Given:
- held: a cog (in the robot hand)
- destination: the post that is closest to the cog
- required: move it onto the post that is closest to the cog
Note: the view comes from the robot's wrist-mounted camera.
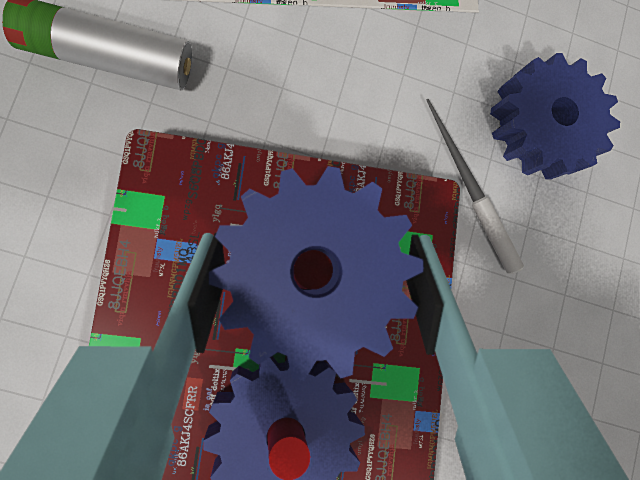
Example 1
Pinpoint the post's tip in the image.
(313, 269)
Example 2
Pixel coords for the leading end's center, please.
(316, 271)
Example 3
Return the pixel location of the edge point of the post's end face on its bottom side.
(313, 289)
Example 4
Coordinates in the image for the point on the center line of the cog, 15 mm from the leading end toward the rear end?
(316, 271)
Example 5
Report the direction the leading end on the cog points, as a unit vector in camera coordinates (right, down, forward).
[-0.01, 0.06, 1.00]
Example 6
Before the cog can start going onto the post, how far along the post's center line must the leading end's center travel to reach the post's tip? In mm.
Hard to tell from nearly end-on: about 4 to 20 mm. A side view would settle it.
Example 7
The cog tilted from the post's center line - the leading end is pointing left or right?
Right
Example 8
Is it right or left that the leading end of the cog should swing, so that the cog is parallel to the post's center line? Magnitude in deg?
Left, 7.3°
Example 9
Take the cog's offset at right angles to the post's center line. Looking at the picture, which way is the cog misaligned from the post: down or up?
Down
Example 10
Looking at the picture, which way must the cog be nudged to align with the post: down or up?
Up
